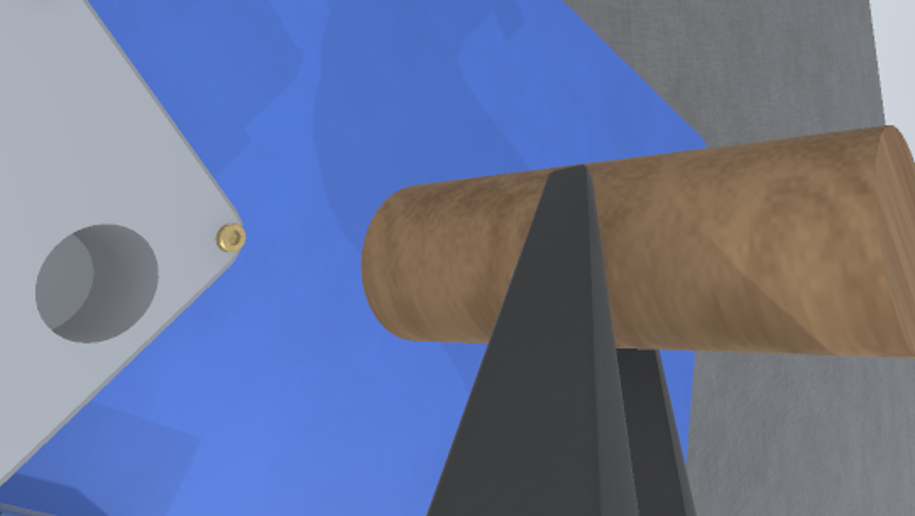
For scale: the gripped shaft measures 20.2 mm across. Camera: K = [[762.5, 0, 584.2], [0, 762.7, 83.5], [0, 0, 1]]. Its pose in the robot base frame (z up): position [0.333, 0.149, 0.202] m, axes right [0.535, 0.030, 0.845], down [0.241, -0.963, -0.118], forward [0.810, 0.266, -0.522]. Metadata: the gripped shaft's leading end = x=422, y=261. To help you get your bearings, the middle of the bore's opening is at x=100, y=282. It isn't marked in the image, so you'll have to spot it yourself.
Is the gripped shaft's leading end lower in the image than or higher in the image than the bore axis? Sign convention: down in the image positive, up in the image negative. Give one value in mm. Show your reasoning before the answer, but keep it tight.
Tip at x=422, y=261, bore at x=100, y=282
Gap along the axis ≈ 74.2 mm
Pushed straight in, it lands at x=125, y=259
Its miss has a component of 23.4 px up in the image
Scale that way ≈ 5.78 px/mm
Offset = 23.4 / 5.78 = 4.0 mm
So: -4.0

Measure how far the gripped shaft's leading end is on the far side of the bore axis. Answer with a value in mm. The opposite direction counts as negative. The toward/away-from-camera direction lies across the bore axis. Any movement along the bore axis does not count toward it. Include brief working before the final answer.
Tip at x=422, y=261, bore at x=100, y=282
Gap along the axis ≈ 74.2 mm
Pushed straight in, it lands at x=125, y=259
Its miss has a component of 20.6 px away from the camera
Scale that way ≈ 5.75 px/mm
Offset = 20.6 / 5.75 = 3.6 mm
So: +3.6

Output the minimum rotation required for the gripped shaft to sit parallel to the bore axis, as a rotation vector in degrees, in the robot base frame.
[2, 3, 0]

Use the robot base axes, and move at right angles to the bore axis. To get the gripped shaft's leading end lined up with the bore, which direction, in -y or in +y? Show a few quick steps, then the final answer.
Move down in the image ≈ 4.1 mm, along [0.02, -1.00, 0.00]
Move away from the camera ≈ -3.6 mm, along [1.00, 0.02, 0.00]
y: 4.1 × -1.0 + -3.6 × 0.02 = -4.2 mm
So: -y

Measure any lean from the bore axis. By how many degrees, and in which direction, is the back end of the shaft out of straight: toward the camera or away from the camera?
2°, toward the camera

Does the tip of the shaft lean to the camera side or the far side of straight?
It leans to the far side, by 2°.

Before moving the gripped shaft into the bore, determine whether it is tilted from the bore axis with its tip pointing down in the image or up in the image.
down

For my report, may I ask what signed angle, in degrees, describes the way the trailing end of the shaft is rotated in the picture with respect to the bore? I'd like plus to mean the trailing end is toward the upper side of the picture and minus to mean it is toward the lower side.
+2°

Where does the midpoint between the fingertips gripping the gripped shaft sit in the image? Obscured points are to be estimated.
x=602, y=237

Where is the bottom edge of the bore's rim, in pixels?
x=90, y=343

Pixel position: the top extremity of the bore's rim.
x=110, y=224

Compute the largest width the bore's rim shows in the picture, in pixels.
130 px

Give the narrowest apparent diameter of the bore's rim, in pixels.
111 px

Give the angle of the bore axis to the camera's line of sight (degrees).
26 degrees

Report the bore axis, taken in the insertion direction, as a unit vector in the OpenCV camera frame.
[-0.84, 0.12, 0.52]

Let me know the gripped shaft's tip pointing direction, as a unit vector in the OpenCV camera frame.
[-0.82, 0.16, 0.55]
